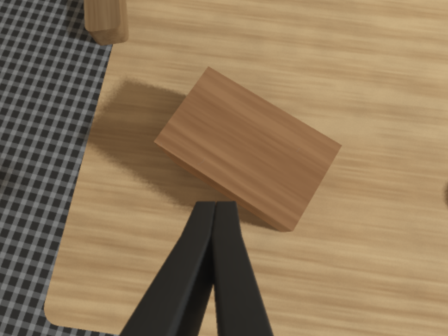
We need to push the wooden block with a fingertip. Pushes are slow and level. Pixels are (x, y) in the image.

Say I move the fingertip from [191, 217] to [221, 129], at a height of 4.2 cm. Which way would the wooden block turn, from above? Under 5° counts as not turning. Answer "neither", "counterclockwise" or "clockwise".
clockwise

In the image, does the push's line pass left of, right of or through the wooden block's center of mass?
Left of it

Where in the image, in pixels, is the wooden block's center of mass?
[247, 155]

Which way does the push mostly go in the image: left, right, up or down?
up
